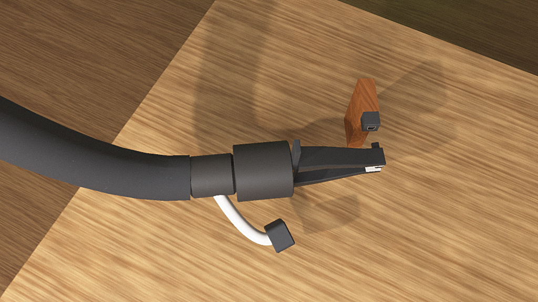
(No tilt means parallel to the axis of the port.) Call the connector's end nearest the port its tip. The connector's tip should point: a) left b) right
b
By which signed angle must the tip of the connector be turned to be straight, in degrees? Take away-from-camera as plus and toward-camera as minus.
+8°
